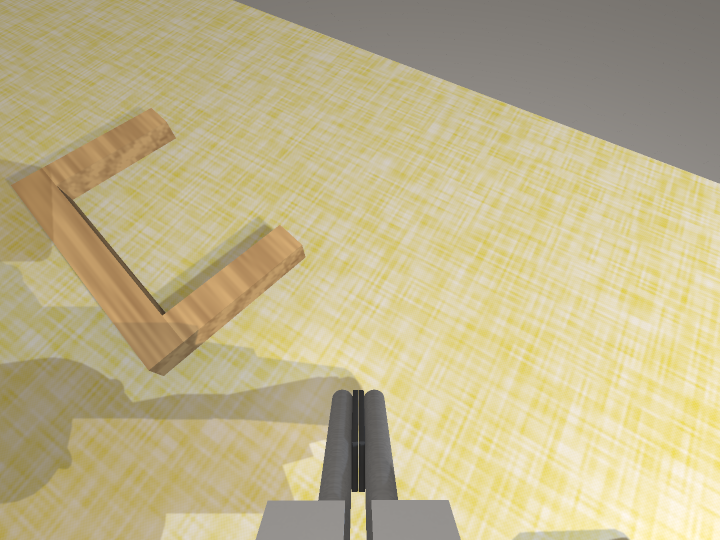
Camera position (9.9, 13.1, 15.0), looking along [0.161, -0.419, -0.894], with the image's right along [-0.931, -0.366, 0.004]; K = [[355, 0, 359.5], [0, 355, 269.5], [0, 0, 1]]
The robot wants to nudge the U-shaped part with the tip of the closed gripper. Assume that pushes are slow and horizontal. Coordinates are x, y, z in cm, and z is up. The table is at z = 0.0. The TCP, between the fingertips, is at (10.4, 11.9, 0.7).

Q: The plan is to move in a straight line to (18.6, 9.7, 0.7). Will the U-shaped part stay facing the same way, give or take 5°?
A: Yes

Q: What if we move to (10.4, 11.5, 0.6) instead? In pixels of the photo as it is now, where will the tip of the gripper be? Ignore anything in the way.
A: (362, 399)

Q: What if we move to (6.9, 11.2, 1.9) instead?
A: (461, 425)
